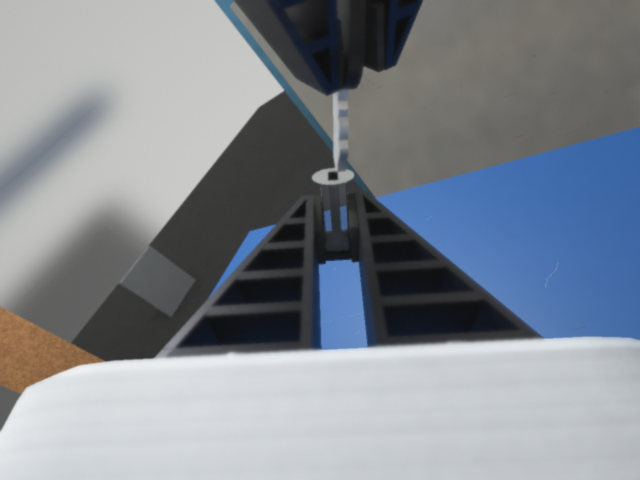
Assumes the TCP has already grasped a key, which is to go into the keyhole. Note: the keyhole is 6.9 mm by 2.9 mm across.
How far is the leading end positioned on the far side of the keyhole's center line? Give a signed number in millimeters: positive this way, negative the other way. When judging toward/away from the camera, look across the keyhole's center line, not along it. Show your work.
Leading end at (340, 170), keyhole at (333, 176)
Gap along the axis ≈ 2.6 mm
Pushed straight in, it lands at (341, 179)
Its miss has a component of 3.6 px closer to the camera
Scale that way ≈ 1.33 px/mm
Offset = 3.6 / 1.33 = 2.7 mm
Final answer: -2.7
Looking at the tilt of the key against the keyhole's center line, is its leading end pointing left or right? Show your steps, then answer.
Leading end at (340, 170)
30 mm back along its center line: (340, 52)
If it were straight, that would be at (334, 53)
The difference has a component of 6.4 px right
At about 4.1 px/mm, that's 6.4 / 4.1 = 1.6 mm
Its rear end leans asin(1.6 / 30) = 3° that way, so its leading end points left
Final answer: Left
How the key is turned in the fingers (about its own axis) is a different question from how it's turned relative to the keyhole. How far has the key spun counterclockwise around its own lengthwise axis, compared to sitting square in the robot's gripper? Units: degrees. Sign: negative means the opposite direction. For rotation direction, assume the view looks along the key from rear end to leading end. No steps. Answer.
-17
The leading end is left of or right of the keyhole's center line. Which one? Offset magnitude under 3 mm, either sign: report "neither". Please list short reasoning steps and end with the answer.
Leading end at (340, 170), keyhole at (333, 176)
Gap along the axis ≈ 2.6 mm
Pushed straight in, it lands at (341, 179)
Its miss has a component of 8.2 px right
Scale that way ≈ 3.43 px/mm
Offset = 8.2 / 3.43 = 2.4 mm
Final answer: neither
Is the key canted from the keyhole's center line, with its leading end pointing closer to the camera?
Yes
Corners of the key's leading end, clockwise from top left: (335, 170), (344, 169), (346, 171), (337, 171)
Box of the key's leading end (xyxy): [335, 169, 346, 171]
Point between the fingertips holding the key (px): (345, 72)
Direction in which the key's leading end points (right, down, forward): [0.03, 0.89, 0.45]
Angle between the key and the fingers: 21°
